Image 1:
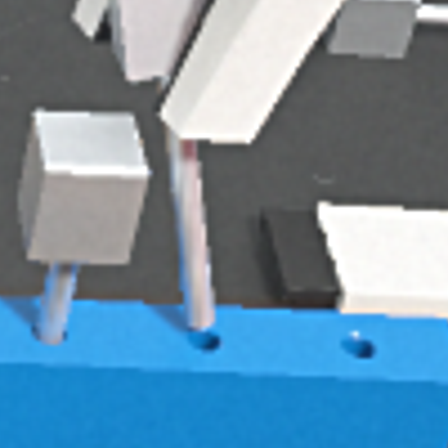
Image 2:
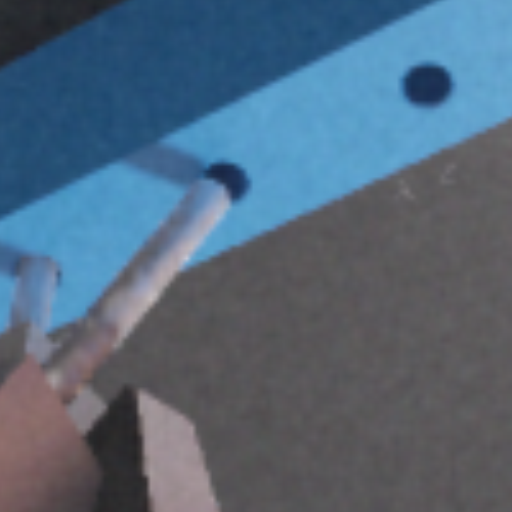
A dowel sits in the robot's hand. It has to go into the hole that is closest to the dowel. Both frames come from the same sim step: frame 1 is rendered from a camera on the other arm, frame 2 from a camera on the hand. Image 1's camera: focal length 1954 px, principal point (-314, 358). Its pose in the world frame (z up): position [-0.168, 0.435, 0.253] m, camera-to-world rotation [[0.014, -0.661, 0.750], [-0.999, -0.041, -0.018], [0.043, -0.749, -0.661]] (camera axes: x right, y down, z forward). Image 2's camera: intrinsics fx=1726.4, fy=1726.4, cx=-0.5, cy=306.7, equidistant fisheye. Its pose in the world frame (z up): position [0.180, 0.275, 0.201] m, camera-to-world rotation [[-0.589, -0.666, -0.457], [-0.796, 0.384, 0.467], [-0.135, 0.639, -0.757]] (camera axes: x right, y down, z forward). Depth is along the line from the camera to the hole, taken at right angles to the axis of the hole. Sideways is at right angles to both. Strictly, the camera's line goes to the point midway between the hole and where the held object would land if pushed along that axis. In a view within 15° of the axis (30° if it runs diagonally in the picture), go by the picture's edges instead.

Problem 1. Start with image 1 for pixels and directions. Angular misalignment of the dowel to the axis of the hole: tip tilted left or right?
Right

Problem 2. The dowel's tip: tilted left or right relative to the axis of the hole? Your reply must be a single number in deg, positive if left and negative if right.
-19

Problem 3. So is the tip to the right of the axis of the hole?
No

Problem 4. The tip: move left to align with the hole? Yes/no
No

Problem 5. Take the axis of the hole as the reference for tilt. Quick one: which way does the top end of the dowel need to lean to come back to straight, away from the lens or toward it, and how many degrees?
Toward the lens, 9°

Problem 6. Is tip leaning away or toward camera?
toward
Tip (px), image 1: (200, 321)
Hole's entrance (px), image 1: (204, 339)
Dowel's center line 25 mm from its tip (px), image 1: (185, 186)
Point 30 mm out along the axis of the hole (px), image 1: (245, 197)
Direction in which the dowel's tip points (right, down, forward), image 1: [0.21, 0.88, 0.43]
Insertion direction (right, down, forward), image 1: [-0.04, 0.75, 0.66]
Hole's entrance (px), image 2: (223, 183)
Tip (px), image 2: (209, 197)
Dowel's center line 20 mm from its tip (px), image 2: (135, 287)
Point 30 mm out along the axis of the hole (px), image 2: (213, 356)
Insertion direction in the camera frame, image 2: [0.14, -0.64, 0.76]
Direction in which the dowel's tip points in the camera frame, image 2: [0.48, -0.52, 0.71]
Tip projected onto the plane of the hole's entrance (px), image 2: (210, 182)
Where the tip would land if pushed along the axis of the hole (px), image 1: (196, 335)

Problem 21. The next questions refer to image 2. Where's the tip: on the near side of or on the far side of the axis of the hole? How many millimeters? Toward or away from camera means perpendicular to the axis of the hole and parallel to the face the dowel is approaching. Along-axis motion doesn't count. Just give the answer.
Near side, 0.1 mm

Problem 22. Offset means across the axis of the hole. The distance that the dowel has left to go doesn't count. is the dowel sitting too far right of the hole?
no

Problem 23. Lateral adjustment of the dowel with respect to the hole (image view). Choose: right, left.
Right

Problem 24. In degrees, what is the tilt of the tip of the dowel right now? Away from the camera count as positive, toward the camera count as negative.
+4°

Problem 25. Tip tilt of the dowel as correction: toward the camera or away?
As correction, the tip should be tilted 4° toward the camera.
